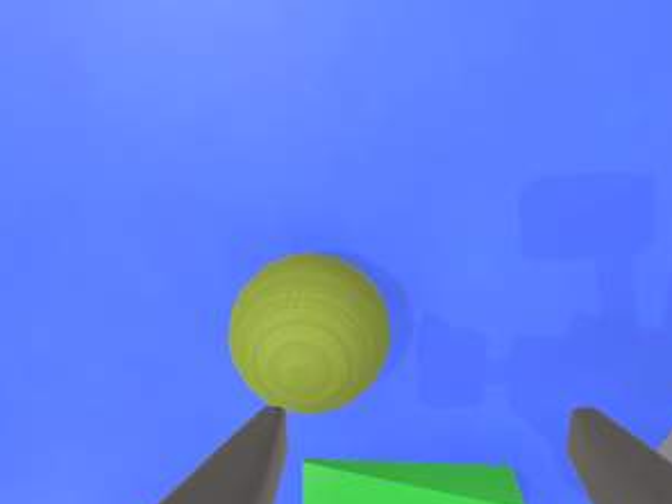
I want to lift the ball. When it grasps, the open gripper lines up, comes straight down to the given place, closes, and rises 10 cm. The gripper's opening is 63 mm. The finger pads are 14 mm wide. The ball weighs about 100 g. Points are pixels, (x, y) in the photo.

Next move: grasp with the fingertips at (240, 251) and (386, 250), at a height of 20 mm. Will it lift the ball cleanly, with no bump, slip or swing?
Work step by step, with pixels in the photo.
Way in: clear.
The fingers overlap it by 36 mm from their tips.
They meet a corner or a slope.
That's too steep for friction to hold.
Answer: No
